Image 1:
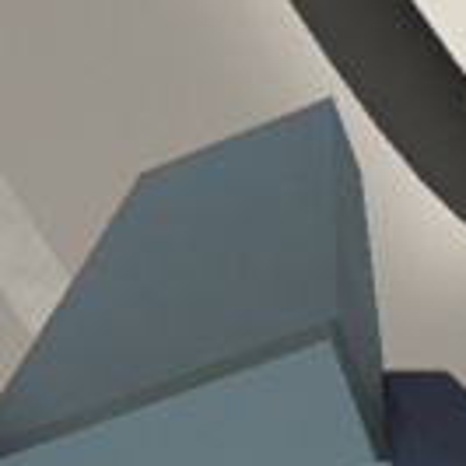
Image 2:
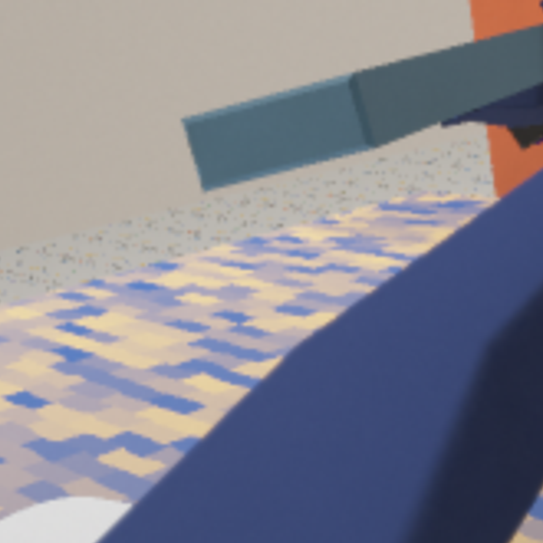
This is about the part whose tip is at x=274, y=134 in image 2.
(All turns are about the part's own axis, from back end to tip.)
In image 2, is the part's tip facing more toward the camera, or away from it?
Toward
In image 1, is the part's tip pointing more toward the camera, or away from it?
Away
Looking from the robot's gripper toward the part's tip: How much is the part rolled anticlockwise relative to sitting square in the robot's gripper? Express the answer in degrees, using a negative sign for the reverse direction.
+22.2
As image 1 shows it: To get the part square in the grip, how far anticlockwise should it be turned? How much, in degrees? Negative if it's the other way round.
-22.2
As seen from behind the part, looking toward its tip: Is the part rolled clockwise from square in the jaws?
No
